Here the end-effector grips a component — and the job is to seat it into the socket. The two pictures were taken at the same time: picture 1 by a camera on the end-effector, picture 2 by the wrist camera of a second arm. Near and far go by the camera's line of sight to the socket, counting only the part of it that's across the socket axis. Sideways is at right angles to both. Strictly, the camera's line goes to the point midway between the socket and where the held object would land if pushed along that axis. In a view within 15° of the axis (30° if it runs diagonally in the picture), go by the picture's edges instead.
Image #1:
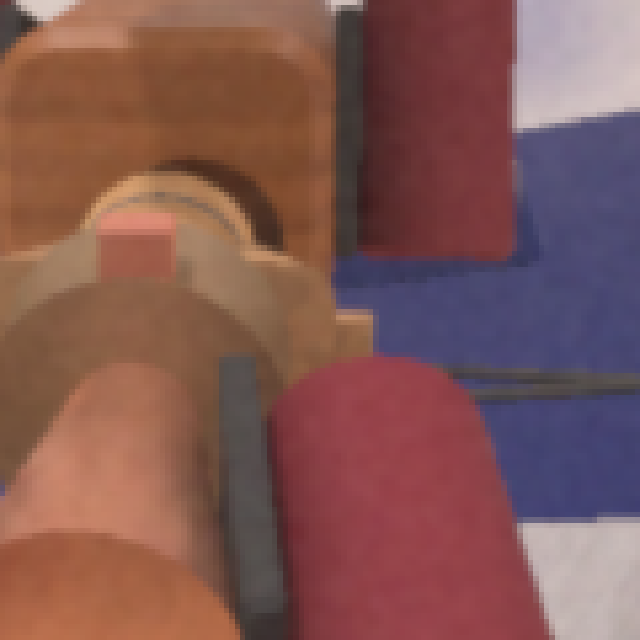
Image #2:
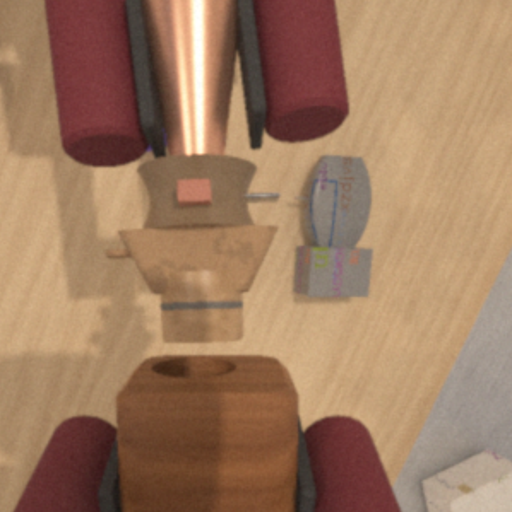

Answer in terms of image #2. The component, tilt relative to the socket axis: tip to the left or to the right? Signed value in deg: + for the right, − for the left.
1

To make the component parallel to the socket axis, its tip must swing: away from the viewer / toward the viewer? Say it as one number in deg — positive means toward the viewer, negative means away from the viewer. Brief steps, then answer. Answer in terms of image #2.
If it were straight, the component would be seen about 79° from end-on
It's seen about 87° from end-on
Its tail end leans 87 - 79 = 8° away from the viewer, so its tip points toward the viewer
Answer: -8
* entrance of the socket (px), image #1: x=193, y=246
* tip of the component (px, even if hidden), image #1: x=167, y=251
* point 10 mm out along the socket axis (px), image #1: x=181, y=280
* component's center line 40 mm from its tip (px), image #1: x=110, y=535
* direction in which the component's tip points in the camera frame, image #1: [0.09, -0.35, 0.93]
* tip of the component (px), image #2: x=203, y=340
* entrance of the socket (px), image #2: x=194, y=366
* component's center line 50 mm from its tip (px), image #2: x=192, y=19
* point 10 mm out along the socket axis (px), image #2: x=193, y=307
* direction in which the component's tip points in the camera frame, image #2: [0.03, 1.00, 0.09]
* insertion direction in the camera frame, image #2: [0.00, 0.97, 0.23]
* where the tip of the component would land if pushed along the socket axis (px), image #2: x=203, y=367
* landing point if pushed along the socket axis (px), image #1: x=173, y=237

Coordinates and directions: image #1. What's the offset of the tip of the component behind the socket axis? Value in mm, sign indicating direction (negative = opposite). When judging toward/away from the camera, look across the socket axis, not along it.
-0.1
